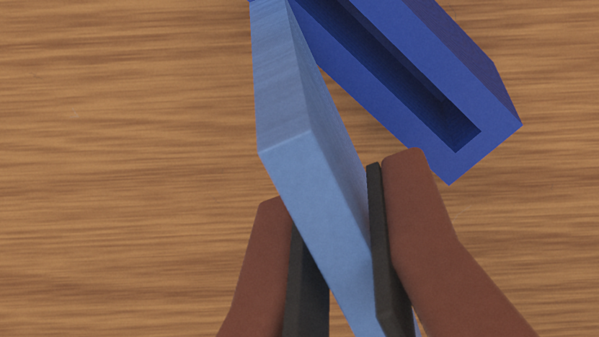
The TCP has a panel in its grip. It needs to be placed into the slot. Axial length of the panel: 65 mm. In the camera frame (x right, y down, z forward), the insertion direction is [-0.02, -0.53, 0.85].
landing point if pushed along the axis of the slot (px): [316, 98]
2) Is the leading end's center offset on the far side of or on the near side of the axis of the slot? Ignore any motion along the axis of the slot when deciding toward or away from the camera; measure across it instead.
far side
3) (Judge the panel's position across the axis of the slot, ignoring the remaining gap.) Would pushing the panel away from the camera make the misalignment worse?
Yes
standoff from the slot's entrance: 2.4 mm
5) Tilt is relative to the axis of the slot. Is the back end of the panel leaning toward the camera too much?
Yes
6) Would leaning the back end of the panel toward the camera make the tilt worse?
Yes
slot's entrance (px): [390, 66]
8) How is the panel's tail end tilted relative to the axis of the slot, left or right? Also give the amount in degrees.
right, 7 deg
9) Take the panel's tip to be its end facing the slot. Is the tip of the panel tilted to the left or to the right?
The tip is tilted to the left.
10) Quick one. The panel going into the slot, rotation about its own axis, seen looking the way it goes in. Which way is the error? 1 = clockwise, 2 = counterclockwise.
1
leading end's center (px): [316, 103]
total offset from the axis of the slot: 16.4 mm
